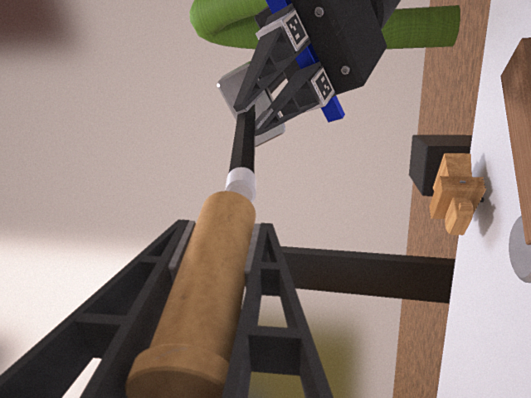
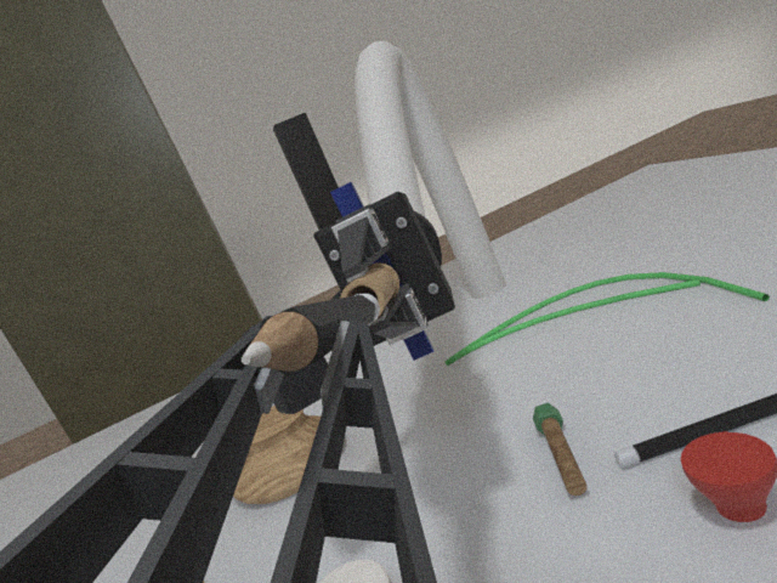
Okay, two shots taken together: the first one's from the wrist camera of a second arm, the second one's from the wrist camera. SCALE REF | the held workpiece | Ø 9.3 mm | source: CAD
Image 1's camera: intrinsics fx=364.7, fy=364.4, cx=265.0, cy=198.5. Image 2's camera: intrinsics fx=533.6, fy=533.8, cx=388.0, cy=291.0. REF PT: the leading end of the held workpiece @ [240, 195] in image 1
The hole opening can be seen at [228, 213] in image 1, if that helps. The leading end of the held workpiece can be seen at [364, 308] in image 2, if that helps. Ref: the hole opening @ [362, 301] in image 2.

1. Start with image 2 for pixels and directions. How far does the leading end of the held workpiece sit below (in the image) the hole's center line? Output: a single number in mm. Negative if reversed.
+0.3

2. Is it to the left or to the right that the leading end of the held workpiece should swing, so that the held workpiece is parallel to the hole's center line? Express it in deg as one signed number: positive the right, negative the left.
+1

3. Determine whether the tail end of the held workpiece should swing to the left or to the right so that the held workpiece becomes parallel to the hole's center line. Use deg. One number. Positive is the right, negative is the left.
-1

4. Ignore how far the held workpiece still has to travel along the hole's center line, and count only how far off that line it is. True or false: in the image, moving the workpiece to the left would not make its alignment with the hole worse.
True

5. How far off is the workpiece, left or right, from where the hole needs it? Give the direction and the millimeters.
2.5 mm right

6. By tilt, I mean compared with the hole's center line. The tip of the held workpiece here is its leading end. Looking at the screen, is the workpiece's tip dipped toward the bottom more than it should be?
Yes

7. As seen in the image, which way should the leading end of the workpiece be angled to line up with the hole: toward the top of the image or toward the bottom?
top

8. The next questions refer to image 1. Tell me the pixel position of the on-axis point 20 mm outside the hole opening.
[238, 175]

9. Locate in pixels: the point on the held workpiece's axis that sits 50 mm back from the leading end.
[245, 136]

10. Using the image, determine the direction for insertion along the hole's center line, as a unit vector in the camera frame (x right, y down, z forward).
[-0.07, 0.56, -0.83]

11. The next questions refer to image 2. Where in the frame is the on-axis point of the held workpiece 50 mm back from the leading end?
[337, 320]

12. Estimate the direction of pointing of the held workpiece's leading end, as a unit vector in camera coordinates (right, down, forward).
[0.07, -0.02, 1.00]

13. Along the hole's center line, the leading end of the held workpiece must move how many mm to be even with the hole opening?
12.1 mm

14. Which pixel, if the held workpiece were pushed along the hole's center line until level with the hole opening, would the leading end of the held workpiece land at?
[369, 302]

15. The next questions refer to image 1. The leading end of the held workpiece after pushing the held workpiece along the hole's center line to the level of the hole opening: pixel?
[234, 220]
